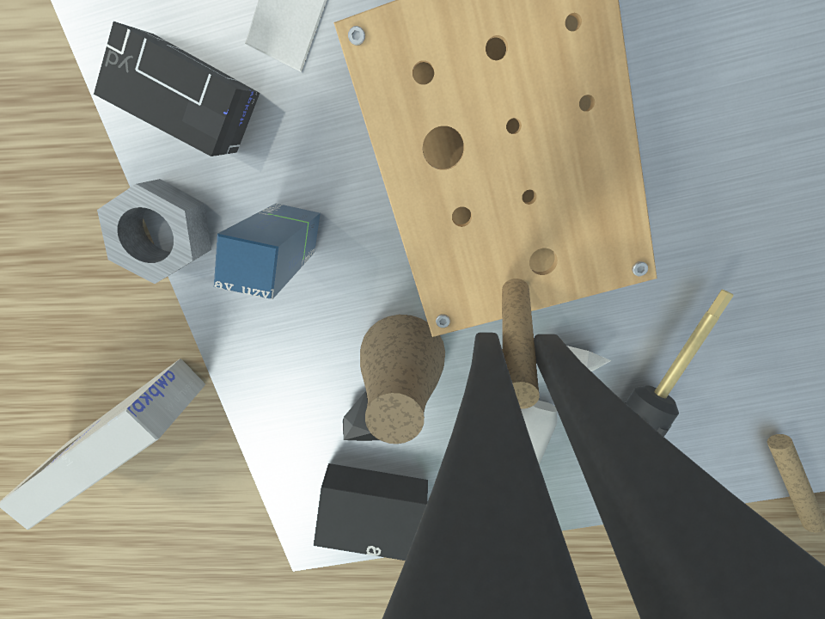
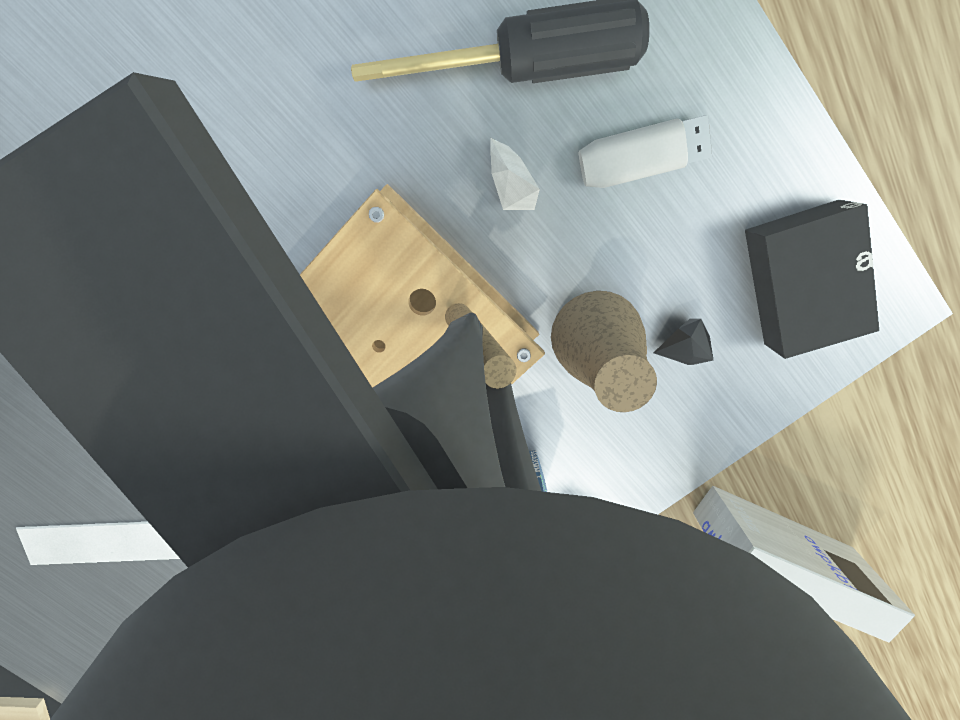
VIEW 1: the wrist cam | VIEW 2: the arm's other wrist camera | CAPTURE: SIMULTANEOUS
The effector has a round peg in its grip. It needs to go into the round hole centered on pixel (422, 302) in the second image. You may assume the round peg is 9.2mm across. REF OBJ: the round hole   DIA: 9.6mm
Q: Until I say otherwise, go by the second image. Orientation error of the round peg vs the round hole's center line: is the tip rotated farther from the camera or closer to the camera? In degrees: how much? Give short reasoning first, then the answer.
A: Tip at [458, 316]
50 mm back along its center line: [496, 368]
If it were straight, that would be at [450, 370]
The difference has a component of 11.2 px closer to the camera
At about 3.57 px/mm, that's 11.2 / 3.57 = 3.1 mm
Its rear end leans asin(3.1 / 50) = 4° that way, so its tip points farther from the camera
Answer: 4° farther
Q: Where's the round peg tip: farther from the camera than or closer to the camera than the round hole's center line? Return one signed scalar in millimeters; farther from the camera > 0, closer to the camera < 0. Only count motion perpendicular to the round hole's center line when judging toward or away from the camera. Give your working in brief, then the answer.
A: The second image: tip at [458, 316], round hole at [422, 302]
The first image: tip at [515, 290], round hole at [543, 261]
Let g be the gap along the axis, d the offset away from the second image's camera, and s the offset to the right in the second image
s ≈ 13.0 mm
In the second image it looks 0.2 mm out along the axis: 0.28 g + 0.95 d - 0.11 s = 0.2
In the first image it looks 1.9 mm out along the axis: 0.34 g - 0.94 d + 0.1 s = 1.9
Solving: g = 3.6 mm, d = 0.7 mm
Answer: +0.7
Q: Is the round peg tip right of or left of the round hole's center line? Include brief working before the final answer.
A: Tip at [458, 316], round hole at [422, 302]
Gap along the axis ≈ 3.8 mm
Pushed straight in, it lands at [458, 313]
Its miss has a component of 37.8 px right
Scale that way ≈ 2.9 px/mm
Offset = 37.8 / 2.9 = 13.0 mm
Answer: Right
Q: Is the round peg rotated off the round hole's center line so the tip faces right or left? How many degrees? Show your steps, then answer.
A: Tip at [458, 316]
50 mm back along its center line: [496, 368]
If it were straight, that would be at [450, 370]
The difference has a component of 44.1 px right
At about 3.82 px/mm, that's 44.1 / 3.82 = 11.5 mm
Its rear end leans asin(11.5 / 50) = 13° that way, so its tip points left
Answer: 13° left
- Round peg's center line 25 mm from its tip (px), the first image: [517, 332]
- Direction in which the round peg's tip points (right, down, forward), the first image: [0.15, -0.54, 0.83]
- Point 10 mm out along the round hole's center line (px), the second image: [419, 310]
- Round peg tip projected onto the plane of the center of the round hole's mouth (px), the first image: [513, 286]
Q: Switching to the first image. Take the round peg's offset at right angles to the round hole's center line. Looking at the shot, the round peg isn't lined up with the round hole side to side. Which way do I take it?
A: Right
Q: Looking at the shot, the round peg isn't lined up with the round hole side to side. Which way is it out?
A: Left
